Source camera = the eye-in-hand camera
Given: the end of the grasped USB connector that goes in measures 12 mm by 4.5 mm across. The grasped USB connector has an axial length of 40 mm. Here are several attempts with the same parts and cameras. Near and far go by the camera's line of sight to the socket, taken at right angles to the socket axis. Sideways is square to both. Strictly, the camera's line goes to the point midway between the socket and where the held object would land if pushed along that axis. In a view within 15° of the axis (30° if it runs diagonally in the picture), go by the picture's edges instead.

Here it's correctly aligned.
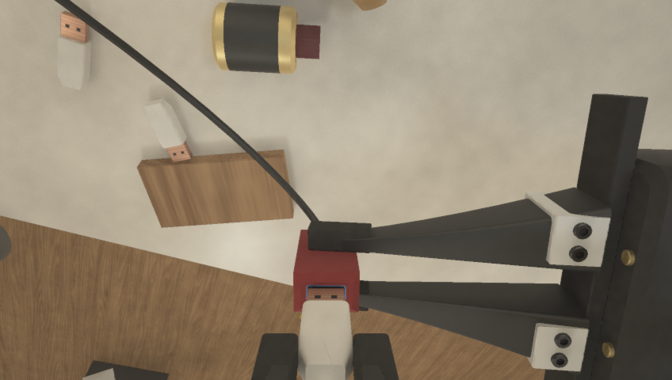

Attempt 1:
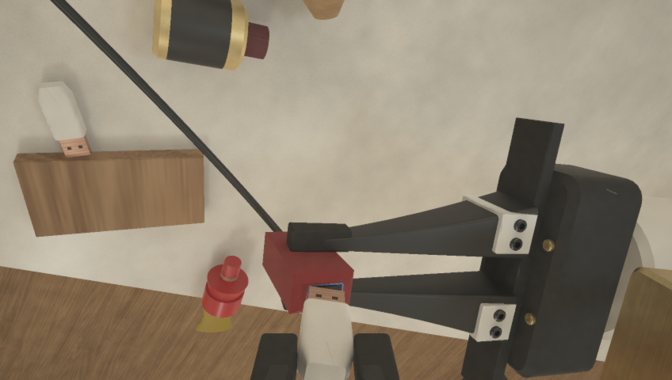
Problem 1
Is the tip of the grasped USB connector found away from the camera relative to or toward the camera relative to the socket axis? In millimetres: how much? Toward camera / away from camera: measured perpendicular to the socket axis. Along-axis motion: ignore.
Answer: 1.7 mm toward
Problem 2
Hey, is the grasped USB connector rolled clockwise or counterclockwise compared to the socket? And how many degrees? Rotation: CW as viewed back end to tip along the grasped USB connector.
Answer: 3° clockwise
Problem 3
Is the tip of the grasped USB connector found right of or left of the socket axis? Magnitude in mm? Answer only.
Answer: 0.3 mm left
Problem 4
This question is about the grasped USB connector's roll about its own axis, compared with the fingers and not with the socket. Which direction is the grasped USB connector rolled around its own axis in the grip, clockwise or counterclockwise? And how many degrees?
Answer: 9° clockwise
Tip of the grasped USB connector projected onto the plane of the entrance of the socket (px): [321, 289]
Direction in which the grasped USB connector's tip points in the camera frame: [-0.02, -0.26, 0.96]

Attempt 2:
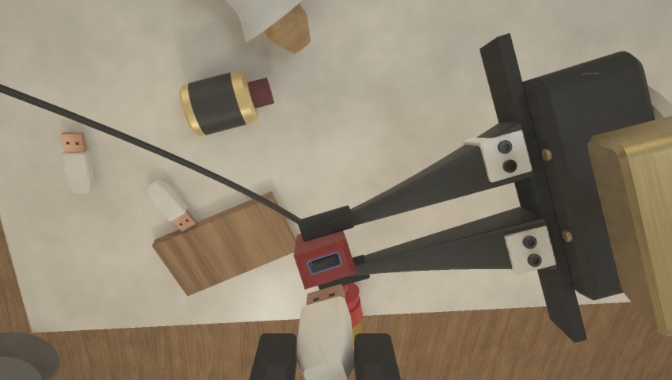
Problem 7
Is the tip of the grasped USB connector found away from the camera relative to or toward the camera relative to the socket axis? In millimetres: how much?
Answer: 2.2 mm away
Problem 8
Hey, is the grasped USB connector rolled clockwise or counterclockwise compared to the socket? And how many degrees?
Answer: 0°
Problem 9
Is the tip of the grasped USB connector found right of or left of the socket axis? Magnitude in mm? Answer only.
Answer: 0.6 mm left
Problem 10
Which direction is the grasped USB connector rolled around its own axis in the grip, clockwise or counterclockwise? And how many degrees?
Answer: 18° counterclockwise
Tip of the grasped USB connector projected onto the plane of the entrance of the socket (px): [323, 268]
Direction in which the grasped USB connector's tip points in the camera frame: [-0.02, -0.26, 0.96]

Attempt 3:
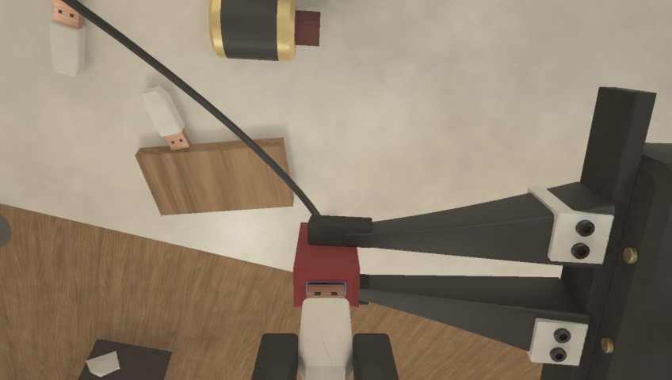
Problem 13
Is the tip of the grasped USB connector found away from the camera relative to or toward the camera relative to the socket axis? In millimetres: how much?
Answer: 0.1 mm toward
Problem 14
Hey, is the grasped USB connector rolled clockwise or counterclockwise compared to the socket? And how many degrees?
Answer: 0°
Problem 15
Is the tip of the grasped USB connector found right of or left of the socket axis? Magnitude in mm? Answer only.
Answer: 0.0 mm
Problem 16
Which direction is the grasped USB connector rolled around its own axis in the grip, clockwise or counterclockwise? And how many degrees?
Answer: 0°
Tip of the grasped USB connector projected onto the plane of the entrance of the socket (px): [326, 289]
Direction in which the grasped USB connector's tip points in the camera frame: [-0.02, -0.31, 0.95]

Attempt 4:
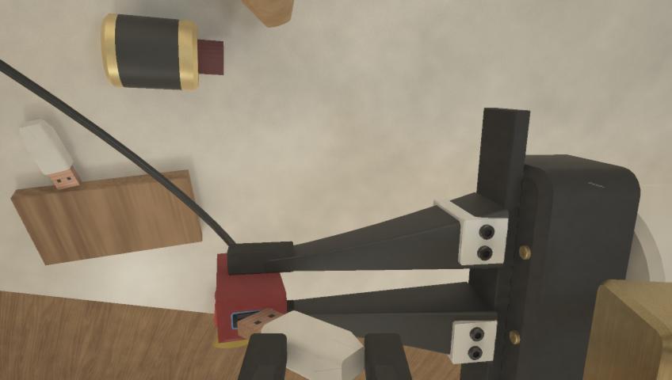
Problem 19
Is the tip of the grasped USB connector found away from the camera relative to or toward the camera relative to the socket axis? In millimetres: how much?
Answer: 1.8 mm toward
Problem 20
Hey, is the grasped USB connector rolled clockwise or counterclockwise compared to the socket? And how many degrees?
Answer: 0°
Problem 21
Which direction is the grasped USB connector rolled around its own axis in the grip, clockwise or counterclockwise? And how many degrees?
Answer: 4° counterclockwise
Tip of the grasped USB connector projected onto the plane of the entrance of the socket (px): [252, 313]
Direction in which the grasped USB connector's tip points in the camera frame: [-0.76, -0.08, 0.65]

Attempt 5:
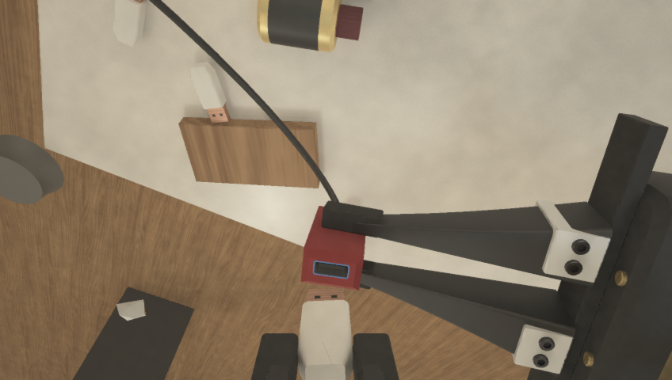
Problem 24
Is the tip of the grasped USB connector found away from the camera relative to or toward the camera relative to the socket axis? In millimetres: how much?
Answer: 0.0 mm
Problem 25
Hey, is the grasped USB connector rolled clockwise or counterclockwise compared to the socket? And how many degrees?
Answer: 8° counterclockwise
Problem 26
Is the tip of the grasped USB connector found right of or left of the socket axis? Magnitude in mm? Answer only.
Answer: 0.1 mm right
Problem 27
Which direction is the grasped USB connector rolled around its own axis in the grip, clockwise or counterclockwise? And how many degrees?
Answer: 3° counterclockwise
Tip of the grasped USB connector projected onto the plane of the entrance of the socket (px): [331, 269]
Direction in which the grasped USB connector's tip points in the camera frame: [-0.02, -0.26, 0.96]

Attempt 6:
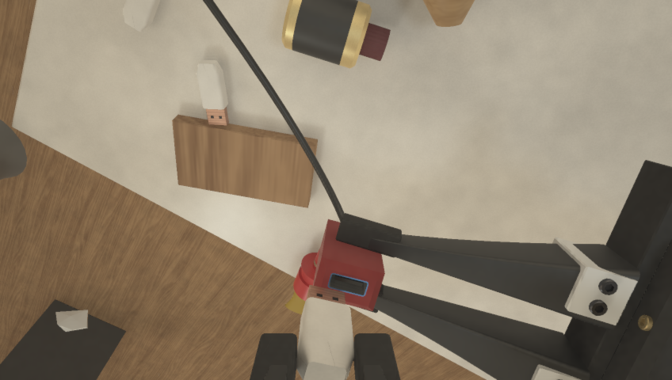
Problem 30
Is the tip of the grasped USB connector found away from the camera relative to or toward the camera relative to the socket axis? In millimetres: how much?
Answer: 2.2 mm away
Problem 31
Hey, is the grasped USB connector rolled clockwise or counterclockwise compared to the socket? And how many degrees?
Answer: 0°
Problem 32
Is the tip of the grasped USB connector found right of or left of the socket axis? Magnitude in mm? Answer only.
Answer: 7.3 mm left
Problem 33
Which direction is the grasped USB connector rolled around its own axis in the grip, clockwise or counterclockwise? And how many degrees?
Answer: 14° clockwise
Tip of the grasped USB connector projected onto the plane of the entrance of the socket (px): [326, 289]
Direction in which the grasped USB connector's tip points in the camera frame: [-0.02, -0.26, 0.96]

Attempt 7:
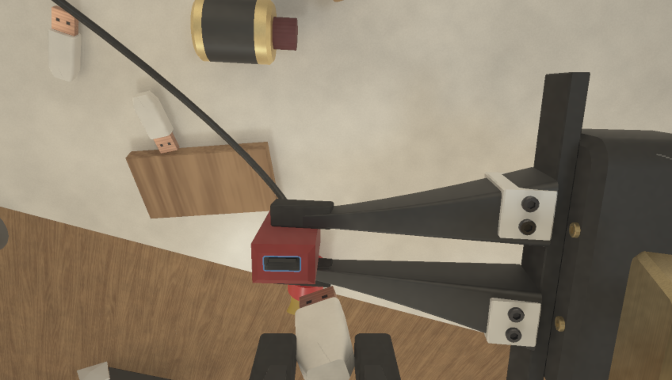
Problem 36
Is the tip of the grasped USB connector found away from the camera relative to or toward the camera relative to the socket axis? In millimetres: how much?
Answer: 5.6 mm away
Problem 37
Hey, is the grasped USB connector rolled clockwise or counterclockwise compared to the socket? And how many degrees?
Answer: 18° counterclockwise
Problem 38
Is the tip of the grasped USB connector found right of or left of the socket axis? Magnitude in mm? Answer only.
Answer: 14.2 mm right
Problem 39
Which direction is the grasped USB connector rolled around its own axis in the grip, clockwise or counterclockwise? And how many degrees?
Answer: 18° counterclockwise
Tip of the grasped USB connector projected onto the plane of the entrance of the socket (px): [319, 286]
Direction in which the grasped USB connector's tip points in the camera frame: [-0.10, -0.24, 0.97]
